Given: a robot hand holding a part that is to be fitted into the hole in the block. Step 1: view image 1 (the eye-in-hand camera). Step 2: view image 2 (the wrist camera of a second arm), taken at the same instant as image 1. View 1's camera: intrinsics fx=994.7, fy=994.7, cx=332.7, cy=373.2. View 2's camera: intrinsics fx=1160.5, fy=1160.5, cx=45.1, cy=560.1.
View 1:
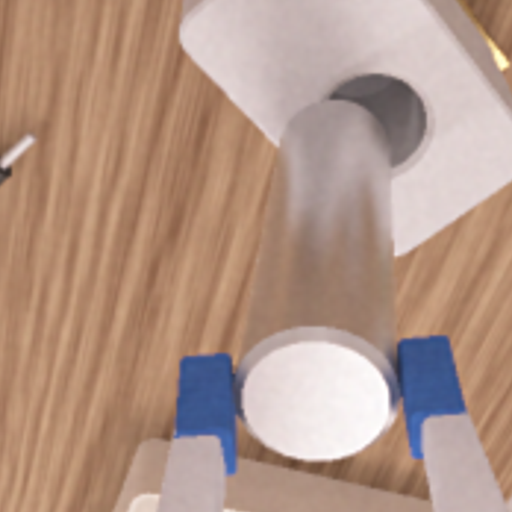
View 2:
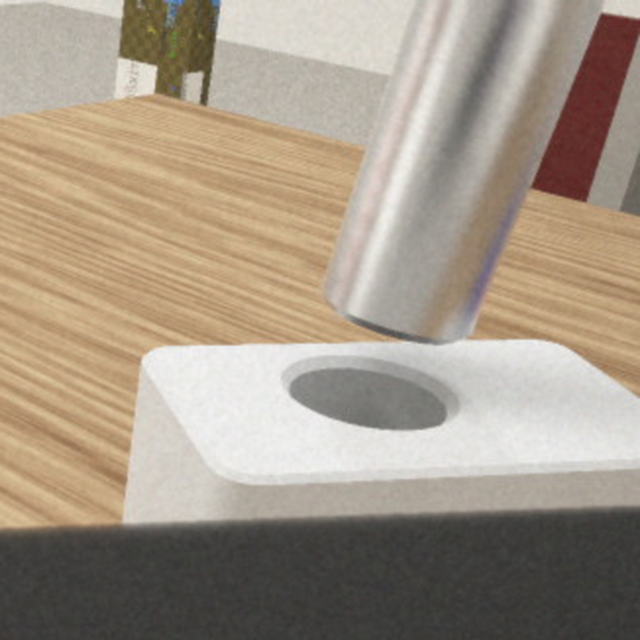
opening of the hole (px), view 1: [373, 128]
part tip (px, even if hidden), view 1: [334, 151]
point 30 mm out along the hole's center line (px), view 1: [385, 182]
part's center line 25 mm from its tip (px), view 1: [331, 190]
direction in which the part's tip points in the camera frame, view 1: [0.03, -0.58, 0.81]
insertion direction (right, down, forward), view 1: [-0.07, -0.66, 0.75]
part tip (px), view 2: [392, 318]
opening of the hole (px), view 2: [369, 390]
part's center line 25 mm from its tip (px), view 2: [437, 193]
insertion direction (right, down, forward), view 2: [-0.07, 0.84, 0.54]
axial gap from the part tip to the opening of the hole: 10.9 mm
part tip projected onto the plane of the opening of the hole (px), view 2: [380, 369]
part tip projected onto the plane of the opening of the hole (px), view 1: [331, 132]
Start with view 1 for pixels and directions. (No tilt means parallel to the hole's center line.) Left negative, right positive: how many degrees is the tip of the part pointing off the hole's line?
5°
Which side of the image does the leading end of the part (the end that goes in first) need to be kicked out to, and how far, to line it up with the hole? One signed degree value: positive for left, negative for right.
5°
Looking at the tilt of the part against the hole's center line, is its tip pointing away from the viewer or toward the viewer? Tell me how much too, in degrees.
away, 7°
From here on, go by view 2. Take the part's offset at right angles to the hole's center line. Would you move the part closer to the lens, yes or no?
Yes
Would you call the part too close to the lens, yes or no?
No
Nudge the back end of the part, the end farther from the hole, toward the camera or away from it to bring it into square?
Toward the camera
